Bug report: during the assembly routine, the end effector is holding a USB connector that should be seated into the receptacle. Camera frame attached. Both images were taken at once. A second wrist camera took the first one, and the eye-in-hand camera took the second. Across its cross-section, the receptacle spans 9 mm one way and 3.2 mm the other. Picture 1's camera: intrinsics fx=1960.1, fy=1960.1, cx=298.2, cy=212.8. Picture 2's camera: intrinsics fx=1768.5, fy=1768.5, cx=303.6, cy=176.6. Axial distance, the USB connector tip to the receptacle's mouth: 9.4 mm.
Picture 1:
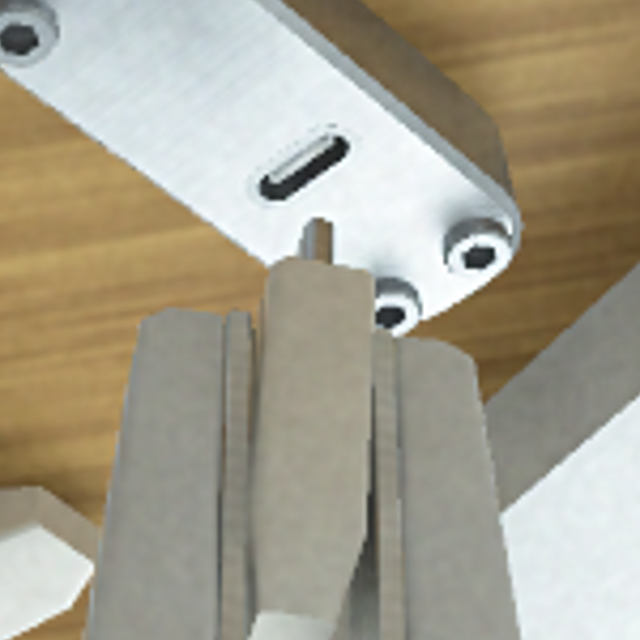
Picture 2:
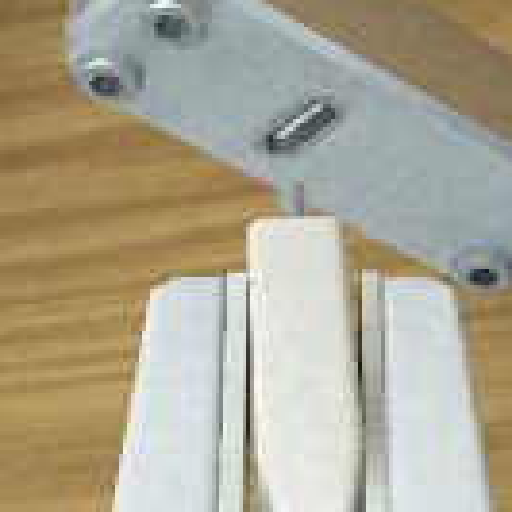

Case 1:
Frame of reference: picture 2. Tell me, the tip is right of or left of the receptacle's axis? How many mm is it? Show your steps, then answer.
Tip at [292, 212], receptacle at [298, 128]
Gap along the axis ≈ 9.4 mm
Pushed straight in, it lands at [299, 127]
Its miss has a component of 1.0 px right
Scale that way ≈ 11.07 px/mm
Offset = 1.0 / 11.07 = 0.1 mm
So: 0.1 mm right

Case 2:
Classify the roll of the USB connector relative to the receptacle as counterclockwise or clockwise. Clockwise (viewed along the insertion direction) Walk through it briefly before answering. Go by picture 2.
Across its tip, its midline runs from [277, 213] to [306, 211]
Matched to the receptacle, that would run from [280, 207] to [303, 217]
So it's rolled about 38° counterclockwise
So: counterclockwise

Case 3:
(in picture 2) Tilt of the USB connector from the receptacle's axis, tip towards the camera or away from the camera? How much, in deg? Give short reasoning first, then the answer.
Tip at [292, 212]
20 mm back along its center line: [304, 398]
If it were straight, that would be at [273, 414]
The difference has a component of 15.3 px towards the camera
At about 6.17 px/mm, that's 15.3 / 6.17 = 2.5 mm
Its rear end leans asin(2.5 / 20) = 7° that way, so its tip points away from the camera
So: 7° away

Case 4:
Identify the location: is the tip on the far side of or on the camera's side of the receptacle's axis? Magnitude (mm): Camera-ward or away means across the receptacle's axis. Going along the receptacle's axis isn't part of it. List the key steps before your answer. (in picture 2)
Picture 2: tip at [292, 212], receptacle at [298, 128]
Picture 1: tip at [312, 249], receptacle at [303, 167]
Let g be the gap along the axis, d the offset away from picture 2's camera, and s the offset to the right in picture 2
s ≈ 0.1 mm
In picture 2 it looks 7.4 mm out along the axis: 0.79 g + 0.62 d = 7.4
In picture 1 it looks 6.4 mm out along the axis: 0.68 g - 0.69 d - 0.25 s = 6.4
Solving: g = 9.4 mm, d = 0.0 mm
So: 0.0 mm

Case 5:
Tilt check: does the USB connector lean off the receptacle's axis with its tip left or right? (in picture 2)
left

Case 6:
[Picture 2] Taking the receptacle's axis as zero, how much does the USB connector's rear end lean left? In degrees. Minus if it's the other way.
-7
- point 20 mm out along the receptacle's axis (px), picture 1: [326, 347]
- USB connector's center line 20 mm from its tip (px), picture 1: [297, 462]
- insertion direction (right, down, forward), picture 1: [-0.09, -0.69, 0.72]
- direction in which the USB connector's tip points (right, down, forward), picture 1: [0.06, -0.75, 0.66]
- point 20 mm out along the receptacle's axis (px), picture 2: [281, 315]
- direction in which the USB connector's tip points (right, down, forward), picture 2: [-0.05, -0.72, 0.69]
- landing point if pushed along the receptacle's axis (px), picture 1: [302, 168]
